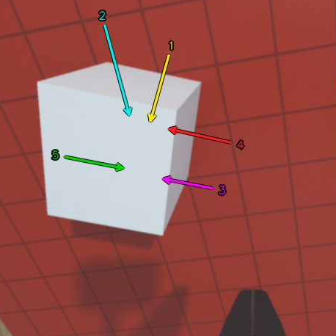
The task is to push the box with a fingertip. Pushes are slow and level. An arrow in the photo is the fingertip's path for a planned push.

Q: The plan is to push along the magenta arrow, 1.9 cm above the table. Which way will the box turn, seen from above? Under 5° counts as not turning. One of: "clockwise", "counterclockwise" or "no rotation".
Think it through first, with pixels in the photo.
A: The push goes from [211, 188] to [163, 178].
In the photo, it goes mostly left.
The center of mass is at [132, 141]. Projected to the push's height, it's at [144, 130].
The push's line passes below the center of mass.
Pushing left, below the center of mass, turns it clockwise.
Answer: clockwise
